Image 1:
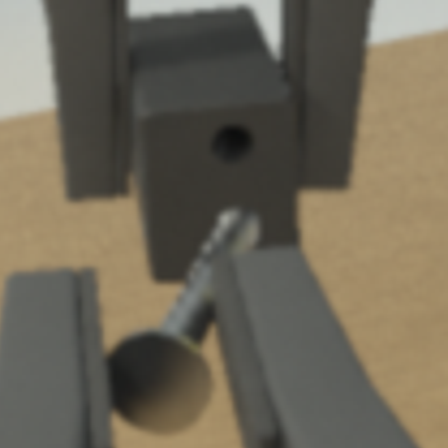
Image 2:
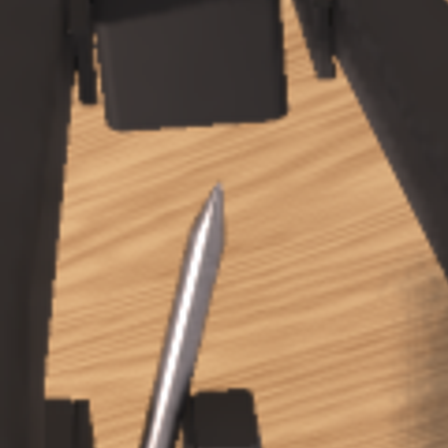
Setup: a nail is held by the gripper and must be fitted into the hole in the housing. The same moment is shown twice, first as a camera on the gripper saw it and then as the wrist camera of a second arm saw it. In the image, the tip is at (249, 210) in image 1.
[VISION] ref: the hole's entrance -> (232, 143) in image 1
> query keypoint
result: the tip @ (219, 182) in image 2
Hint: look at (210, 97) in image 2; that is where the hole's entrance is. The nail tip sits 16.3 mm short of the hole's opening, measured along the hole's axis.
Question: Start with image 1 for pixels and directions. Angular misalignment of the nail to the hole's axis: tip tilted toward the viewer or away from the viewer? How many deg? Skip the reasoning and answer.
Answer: 11.9° away

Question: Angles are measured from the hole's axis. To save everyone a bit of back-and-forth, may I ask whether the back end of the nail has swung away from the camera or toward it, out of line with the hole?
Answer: Toward

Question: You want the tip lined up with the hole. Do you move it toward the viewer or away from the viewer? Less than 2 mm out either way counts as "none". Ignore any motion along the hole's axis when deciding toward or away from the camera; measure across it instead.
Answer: Toward

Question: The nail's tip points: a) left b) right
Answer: b

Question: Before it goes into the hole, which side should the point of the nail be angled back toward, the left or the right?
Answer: It should be angled back toward the left.
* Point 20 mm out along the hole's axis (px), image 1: (251, 200)
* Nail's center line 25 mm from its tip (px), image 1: (216, 271)
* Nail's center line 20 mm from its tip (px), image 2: (190, 306)
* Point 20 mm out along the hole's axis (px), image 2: (222, 220)
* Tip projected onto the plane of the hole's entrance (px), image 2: (210, 83)
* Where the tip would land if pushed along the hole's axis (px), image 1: (234, 164)
